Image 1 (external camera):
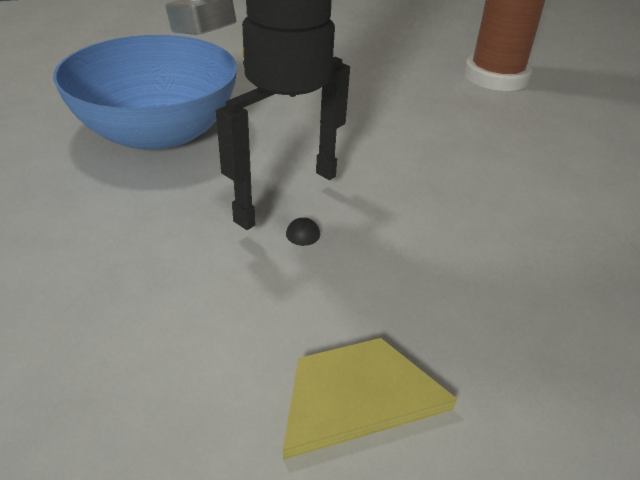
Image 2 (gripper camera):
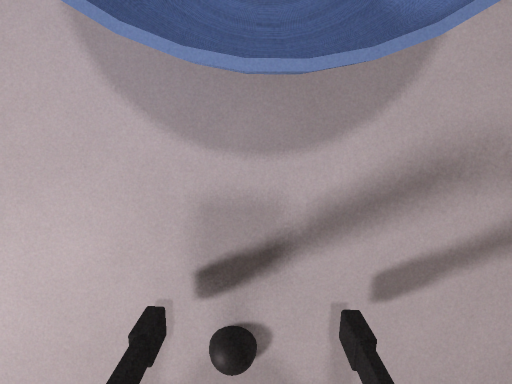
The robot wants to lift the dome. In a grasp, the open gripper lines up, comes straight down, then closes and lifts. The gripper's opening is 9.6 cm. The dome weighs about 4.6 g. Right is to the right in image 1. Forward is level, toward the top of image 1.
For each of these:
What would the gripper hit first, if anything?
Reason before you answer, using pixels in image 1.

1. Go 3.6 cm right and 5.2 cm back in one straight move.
Path of the gripper's tip: [287, 197] to [327, 235]
Height above the table: 1.8 cm to 1.8 cm
Nothing is in the way.
Answer: Nothing
